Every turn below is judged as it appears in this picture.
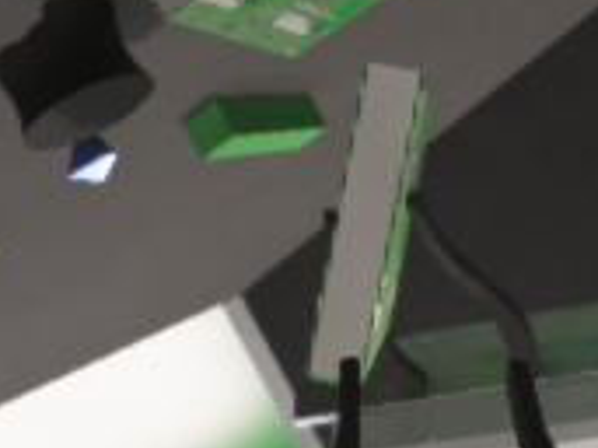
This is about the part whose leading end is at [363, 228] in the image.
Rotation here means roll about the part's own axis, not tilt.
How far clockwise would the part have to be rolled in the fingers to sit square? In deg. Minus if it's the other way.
-24

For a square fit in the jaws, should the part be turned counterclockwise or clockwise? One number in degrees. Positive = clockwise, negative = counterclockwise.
-24

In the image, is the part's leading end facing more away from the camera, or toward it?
toward
